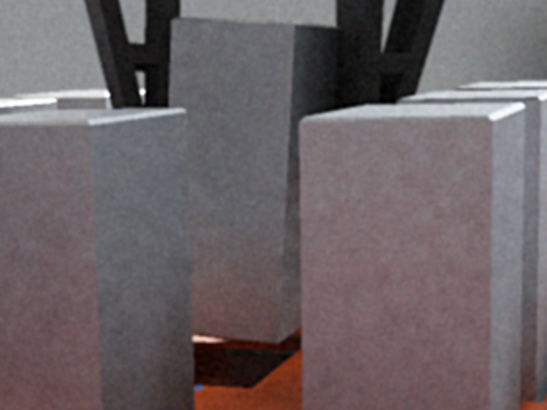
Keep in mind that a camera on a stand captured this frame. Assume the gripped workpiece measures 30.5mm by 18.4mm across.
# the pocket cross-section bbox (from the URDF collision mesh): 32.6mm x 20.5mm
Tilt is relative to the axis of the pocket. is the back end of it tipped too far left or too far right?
right

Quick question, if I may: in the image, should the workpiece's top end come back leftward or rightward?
It should come back 4° leftward.

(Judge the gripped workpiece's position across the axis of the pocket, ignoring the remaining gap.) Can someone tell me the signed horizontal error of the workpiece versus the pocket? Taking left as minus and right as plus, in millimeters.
+5.4 mm

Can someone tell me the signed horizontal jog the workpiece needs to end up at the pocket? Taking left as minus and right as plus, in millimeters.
-5.4 mm

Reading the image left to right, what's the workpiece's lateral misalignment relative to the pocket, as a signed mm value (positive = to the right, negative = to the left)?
+5.4 mm

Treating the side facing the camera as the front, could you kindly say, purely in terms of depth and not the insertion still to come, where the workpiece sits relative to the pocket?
Behind it

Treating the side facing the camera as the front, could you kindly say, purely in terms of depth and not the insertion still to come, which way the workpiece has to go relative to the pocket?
Toward the front

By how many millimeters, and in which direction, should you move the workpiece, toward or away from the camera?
10.1 mm toward the camera
